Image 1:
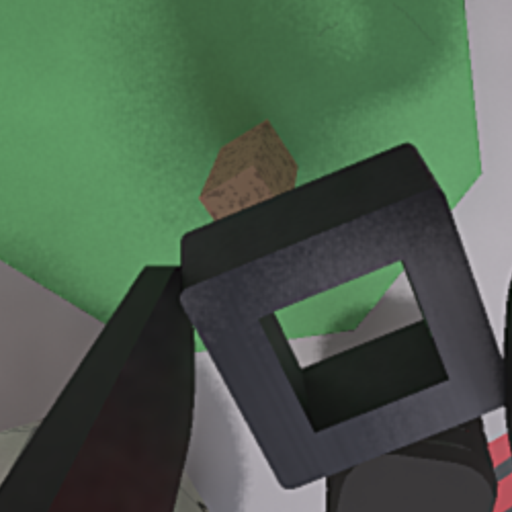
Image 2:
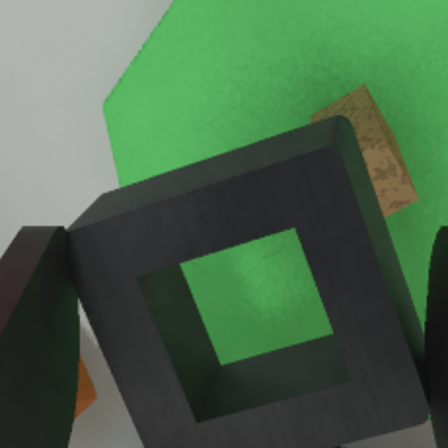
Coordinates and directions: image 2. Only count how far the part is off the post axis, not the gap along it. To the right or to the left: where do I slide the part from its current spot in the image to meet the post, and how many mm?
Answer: To the right, 15.0 mm
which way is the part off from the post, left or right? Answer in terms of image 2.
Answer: left
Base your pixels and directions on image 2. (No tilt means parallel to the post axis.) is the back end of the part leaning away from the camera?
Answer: no
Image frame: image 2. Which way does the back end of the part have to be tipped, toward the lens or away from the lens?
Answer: Away from the lens
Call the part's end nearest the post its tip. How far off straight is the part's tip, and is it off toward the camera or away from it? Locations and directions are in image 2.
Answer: 6°, away from the camera
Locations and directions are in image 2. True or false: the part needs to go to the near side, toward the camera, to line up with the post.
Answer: False
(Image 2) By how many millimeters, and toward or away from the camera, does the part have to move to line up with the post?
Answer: 2.8 mm away from the camera.
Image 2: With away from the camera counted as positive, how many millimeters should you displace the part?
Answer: 2.8 mm
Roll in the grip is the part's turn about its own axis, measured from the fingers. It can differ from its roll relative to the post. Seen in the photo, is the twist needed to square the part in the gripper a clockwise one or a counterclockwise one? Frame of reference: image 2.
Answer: It's a clockwise twist.
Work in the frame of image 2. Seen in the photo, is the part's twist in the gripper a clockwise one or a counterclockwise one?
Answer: It's a counterclockwise twist.
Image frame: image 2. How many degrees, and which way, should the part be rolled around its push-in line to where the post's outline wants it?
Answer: 11° counterclockwise.
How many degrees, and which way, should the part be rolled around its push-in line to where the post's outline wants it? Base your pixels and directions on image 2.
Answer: 11° counterclockwise.
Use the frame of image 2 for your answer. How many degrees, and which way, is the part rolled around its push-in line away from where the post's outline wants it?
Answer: 11° clockwise.
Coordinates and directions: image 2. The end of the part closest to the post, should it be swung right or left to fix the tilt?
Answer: It should be swung left.
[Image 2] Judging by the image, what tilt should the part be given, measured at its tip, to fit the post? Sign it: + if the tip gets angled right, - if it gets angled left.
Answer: -8°
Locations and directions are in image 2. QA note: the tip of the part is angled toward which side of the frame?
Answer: Right
